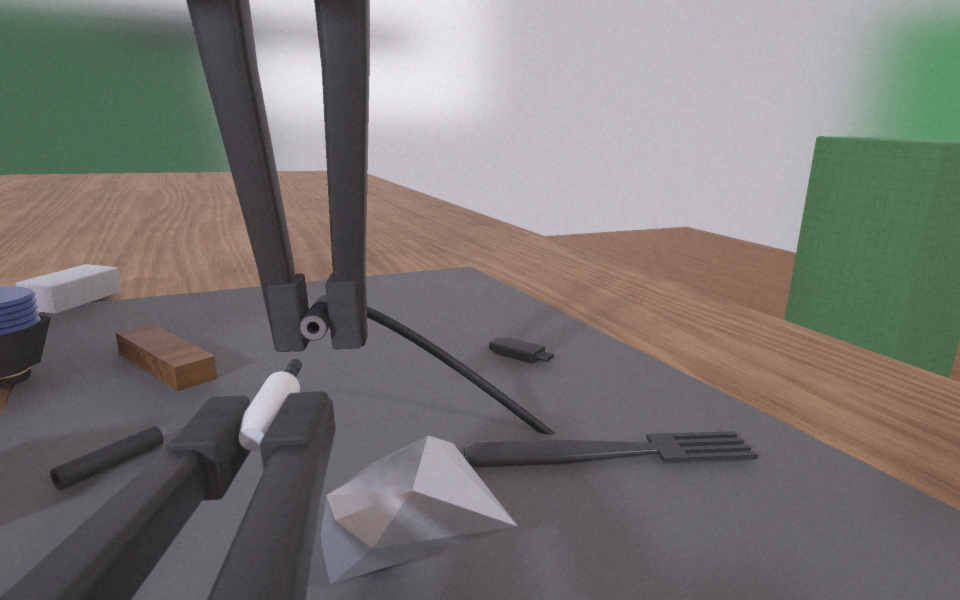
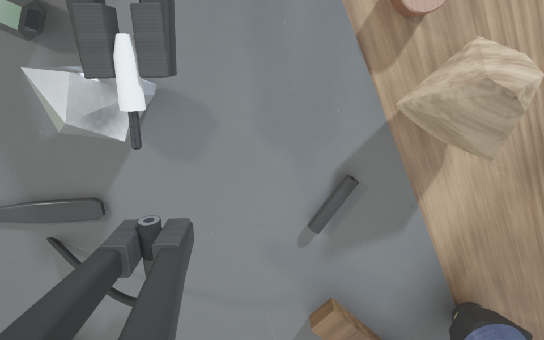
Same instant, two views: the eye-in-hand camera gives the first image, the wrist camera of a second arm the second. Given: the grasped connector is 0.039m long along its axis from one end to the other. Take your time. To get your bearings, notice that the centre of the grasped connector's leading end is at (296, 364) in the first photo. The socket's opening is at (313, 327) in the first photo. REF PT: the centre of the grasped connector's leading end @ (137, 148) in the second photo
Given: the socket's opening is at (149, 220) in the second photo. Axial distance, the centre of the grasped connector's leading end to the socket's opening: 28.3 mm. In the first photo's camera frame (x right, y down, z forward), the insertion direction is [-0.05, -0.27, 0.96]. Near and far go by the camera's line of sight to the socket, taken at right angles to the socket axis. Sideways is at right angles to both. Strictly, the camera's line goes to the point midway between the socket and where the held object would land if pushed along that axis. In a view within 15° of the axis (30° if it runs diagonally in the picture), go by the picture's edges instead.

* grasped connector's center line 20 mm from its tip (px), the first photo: (276, 398)
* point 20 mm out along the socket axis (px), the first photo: (298, 349)
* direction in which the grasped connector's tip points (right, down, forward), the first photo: [-0.04, -0.32, 0.95]
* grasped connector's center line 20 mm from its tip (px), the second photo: (130, 92)
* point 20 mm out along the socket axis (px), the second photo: (142, 171)
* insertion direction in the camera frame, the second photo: [0.01, 0.94, 0.33]
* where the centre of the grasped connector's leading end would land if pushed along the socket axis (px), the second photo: (147, 219)
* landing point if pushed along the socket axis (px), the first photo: (316, 331)

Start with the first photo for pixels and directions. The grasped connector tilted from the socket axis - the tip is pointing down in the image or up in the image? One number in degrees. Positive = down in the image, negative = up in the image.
-2.9

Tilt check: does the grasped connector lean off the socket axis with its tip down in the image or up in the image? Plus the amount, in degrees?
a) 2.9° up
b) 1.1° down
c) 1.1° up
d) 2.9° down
a

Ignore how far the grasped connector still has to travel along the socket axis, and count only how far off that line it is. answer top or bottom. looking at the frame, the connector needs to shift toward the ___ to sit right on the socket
top

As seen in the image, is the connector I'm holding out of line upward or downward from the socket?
downward

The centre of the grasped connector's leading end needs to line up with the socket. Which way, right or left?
left

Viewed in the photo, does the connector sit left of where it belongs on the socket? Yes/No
No
